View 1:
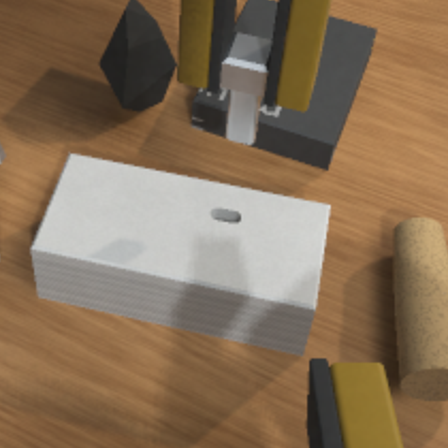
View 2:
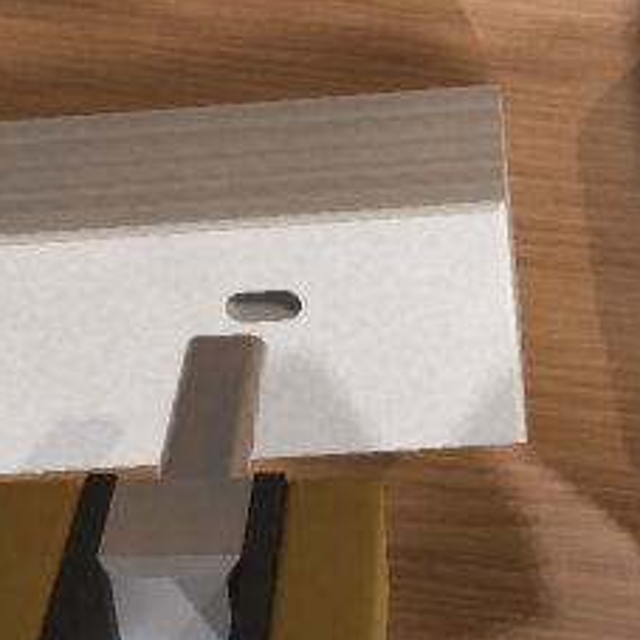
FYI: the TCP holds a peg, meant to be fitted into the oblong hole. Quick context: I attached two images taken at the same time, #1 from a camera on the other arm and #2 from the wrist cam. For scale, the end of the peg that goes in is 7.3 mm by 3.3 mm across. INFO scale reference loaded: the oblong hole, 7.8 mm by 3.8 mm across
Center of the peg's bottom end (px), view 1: (240, 138)
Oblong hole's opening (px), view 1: (226, 215)
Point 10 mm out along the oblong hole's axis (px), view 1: (228, 190)
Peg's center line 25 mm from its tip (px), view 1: (249, 64)
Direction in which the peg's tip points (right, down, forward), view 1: [-0.03, 0.68, 0.73]
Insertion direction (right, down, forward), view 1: [-0.03, 0.68, 0.73]
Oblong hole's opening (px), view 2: (263, 306)
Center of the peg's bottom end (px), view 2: (227, 348)
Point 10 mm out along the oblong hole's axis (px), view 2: (251, 372)
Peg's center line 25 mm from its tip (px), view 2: (184, 568)
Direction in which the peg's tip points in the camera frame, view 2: [0.02, -0.47, 0.88]
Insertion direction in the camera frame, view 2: [0.02, -0.47, 0.88]
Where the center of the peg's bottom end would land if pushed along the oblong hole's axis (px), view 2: (251, 225)
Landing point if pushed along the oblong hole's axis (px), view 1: (234, 185)
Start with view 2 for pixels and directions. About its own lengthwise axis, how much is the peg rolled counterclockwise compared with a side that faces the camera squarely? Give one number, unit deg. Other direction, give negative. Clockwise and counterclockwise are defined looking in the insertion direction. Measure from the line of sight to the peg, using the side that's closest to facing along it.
14
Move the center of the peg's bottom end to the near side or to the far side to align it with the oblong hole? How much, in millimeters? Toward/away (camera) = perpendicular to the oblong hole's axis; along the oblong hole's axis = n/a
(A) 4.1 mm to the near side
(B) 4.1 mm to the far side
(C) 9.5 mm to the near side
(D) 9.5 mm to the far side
D
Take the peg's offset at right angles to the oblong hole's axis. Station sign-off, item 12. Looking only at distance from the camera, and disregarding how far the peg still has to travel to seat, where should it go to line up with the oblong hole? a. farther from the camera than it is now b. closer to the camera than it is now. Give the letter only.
a
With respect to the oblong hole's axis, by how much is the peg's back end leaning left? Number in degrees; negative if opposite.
0
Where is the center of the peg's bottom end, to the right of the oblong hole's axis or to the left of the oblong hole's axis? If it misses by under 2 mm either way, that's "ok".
Left
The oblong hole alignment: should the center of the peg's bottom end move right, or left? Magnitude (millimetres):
Right, 2.6 mm
